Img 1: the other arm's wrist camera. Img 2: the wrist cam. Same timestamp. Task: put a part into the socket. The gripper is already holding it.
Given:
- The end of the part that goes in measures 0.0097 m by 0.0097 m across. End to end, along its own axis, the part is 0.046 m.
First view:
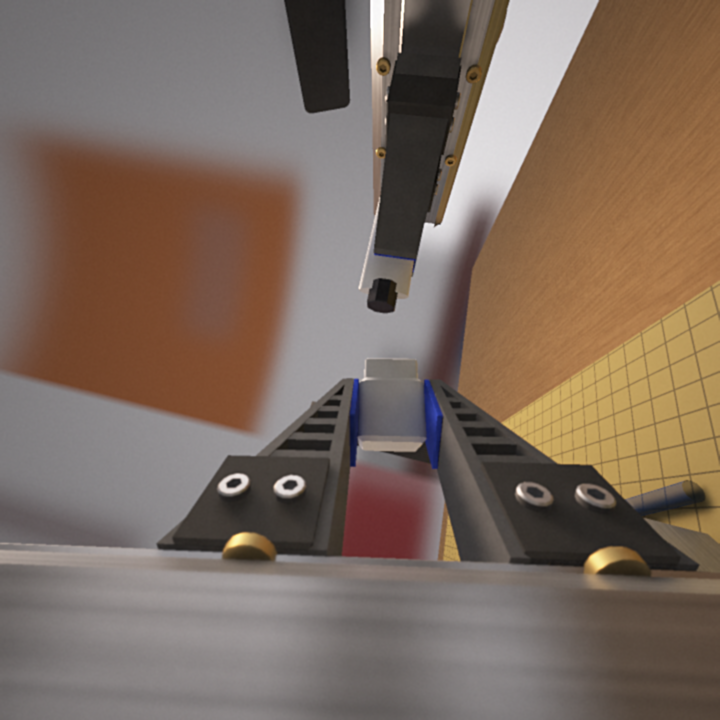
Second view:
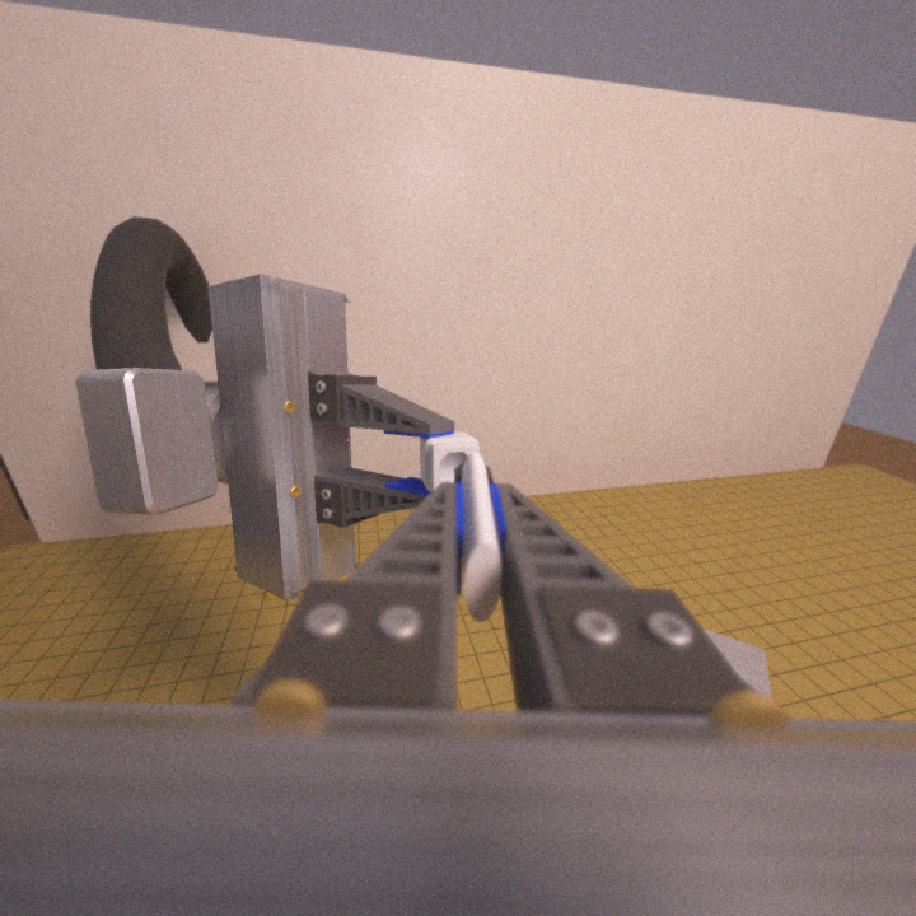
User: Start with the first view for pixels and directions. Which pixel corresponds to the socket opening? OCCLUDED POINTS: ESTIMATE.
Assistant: [389, 368]

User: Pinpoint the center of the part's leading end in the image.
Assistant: [380, 307]

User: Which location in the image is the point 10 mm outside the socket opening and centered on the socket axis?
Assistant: [389, 339]

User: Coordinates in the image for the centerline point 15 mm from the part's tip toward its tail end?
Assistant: [388, 267]

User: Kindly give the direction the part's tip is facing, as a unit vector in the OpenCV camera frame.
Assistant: [-0.19, 0.96, -0.20]

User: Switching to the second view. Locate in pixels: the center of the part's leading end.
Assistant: [472, 475]

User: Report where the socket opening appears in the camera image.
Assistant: [456, 469]

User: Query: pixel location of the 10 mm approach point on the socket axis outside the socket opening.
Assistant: [462, 476]

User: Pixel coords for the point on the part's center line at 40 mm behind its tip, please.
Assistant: [480, 563]

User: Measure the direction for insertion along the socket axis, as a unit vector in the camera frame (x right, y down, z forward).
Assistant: [-0.19, -0.20, 0.96]

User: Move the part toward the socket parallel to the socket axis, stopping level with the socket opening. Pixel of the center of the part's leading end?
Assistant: [456, 460]

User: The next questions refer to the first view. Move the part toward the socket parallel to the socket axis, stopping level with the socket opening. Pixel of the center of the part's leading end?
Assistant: [380, 368]

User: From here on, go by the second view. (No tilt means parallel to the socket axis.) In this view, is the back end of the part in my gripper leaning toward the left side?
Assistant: Yes

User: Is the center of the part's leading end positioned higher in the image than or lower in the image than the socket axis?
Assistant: Higher

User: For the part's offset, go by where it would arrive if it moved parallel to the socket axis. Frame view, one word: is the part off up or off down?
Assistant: up

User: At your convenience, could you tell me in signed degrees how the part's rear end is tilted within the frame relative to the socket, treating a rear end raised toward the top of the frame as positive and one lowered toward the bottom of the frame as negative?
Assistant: -9.5°

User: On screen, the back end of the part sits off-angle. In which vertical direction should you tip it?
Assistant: Up

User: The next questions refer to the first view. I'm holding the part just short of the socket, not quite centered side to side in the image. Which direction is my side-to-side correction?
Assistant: Rightward.
